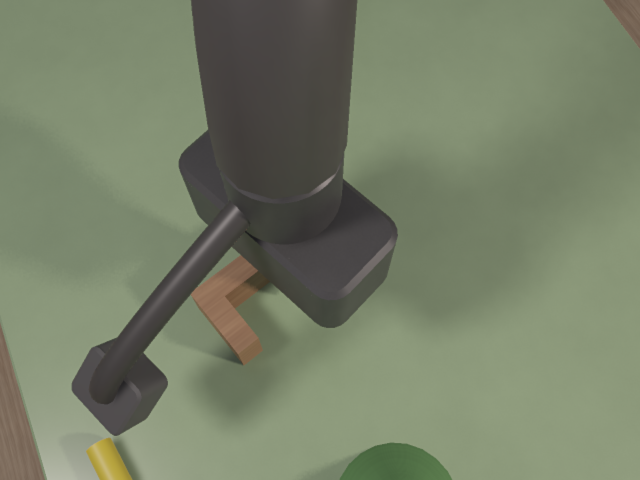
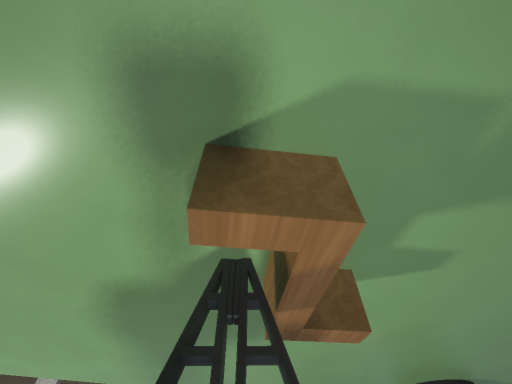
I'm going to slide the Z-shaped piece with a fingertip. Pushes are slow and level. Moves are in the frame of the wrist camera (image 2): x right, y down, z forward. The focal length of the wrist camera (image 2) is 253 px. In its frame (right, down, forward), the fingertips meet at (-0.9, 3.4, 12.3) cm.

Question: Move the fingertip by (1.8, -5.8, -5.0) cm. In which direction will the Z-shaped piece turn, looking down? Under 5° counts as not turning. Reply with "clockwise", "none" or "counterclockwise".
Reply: clockwise

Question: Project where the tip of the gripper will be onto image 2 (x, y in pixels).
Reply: (285, 109)

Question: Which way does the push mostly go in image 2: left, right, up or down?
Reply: up

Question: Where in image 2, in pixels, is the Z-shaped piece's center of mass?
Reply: (295, 261)

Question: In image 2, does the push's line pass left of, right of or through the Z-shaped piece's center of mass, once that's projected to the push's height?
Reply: Left of it

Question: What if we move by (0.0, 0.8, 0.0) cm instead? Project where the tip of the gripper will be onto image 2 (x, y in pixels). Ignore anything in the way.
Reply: (236, 279)

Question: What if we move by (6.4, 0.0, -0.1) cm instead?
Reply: (369, 263)

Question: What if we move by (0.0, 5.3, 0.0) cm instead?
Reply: (236, 372)

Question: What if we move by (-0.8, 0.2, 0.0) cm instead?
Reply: (219, 267)

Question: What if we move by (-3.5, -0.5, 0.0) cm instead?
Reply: (164, 252)
